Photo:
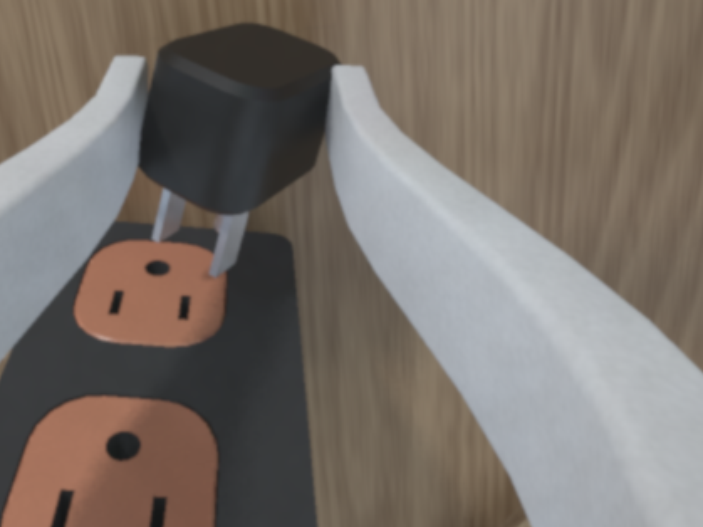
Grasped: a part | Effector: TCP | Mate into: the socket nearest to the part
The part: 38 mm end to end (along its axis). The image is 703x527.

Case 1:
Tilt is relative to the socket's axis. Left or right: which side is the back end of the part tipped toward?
Right
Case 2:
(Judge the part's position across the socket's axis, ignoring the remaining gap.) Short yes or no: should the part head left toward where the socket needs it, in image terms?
Yes
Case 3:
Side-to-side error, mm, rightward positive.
10 mm
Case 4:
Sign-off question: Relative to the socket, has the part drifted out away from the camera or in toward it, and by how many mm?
In toward the camera, 2 mm
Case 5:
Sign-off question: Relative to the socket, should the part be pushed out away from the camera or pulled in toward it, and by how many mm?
Out away from the camera, 2 mm
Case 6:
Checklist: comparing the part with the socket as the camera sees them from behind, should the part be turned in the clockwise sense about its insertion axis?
No
